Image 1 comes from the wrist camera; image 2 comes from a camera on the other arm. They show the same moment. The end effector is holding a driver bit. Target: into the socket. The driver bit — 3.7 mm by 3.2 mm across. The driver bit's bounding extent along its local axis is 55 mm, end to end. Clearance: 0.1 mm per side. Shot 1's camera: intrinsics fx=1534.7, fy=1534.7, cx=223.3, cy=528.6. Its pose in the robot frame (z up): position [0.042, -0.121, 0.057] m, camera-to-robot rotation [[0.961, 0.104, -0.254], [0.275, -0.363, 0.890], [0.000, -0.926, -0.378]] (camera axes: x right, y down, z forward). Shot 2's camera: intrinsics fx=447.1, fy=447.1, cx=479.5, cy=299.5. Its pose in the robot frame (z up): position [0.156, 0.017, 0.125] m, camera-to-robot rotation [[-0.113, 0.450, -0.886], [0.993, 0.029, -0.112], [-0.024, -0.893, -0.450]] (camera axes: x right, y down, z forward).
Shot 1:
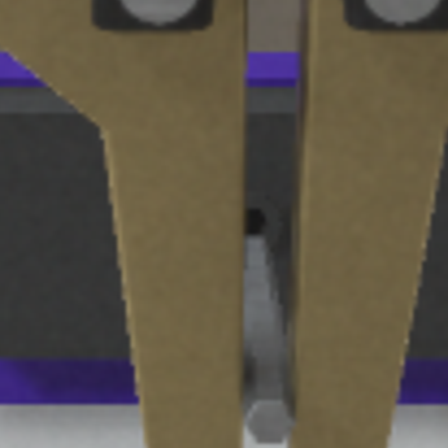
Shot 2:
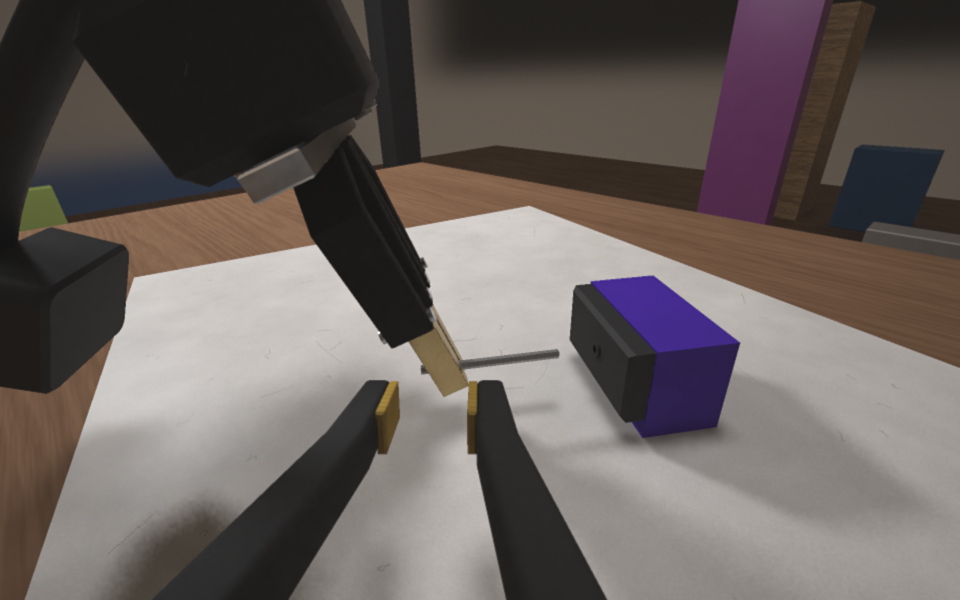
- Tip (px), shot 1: (253, 252)
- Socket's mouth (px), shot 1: (251, 224)
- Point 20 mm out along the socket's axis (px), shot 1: (254, 263)
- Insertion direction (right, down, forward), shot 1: [0.00, -0.38, 0.93]
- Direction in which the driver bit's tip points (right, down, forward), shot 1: [0.00, -0.38, 0.93]
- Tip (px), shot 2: (558, 353)
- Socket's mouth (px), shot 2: (594, 349)
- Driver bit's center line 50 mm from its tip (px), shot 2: (433, 368)
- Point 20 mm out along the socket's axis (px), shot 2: (547, 354)
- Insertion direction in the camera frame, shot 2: [0.99, -0.10, 0.14]
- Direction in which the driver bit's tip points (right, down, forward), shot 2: [0.99, -0.10, 0.14]
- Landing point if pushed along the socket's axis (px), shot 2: (594, 349)
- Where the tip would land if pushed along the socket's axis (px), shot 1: (250, 223)

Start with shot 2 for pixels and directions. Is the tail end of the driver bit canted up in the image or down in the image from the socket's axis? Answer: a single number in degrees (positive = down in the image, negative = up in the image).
0

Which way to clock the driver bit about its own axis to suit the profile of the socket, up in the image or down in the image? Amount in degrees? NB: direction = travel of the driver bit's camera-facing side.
Unclear from this view: probably between 5° up and 26° down. A closer look or another angle would help.

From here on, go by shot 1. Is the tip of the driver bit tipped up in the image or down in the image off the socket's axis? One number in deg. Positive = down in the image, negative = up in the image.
0
